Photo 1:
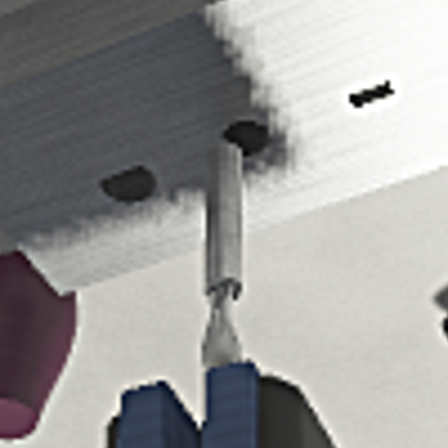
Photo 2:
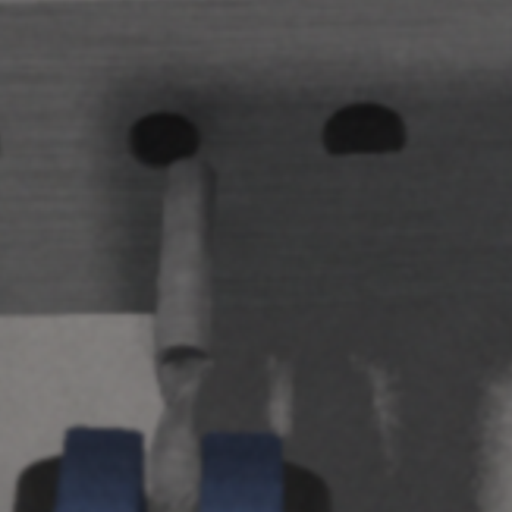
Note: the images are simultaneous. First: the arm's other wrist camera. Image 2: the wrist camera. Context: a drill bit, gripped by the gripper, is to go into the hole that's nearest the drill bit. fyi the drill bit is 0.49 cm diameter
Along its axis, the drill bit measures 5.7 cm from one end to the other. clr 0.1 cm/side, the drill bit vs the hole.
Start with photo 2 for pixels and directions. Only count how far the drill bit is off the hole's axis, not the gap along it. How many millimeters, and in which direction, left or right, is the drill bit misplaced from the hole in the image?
2.7 mm, right
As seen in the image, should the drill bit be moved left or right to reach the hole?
Left
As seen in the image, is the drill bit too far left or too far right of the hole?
Too far right
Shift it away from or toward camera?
Toward
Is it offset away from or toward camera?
Away
